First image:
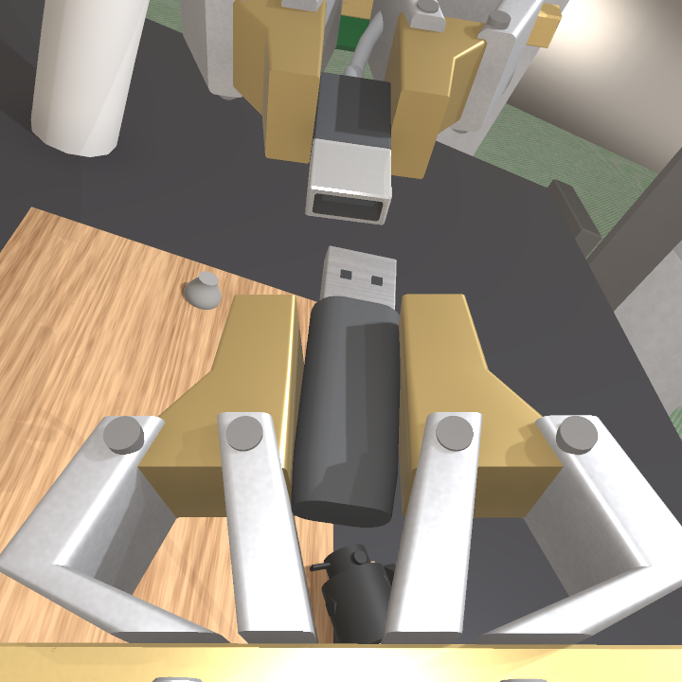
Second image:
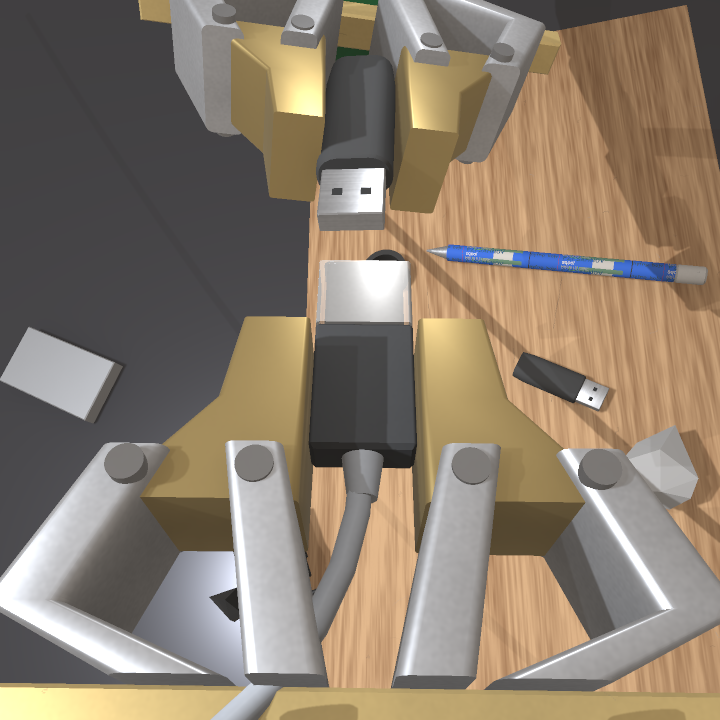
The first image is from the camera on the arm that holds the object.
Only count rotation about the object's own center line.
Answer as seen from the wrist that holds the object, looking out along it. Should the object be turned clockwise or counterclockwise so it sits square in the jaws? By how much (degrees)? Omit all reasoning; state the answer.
Counterclockwise, 13 degrees
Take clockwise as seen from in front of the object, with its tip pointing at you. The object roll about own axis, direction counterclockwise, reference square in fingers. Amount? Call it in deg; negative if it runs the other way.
13
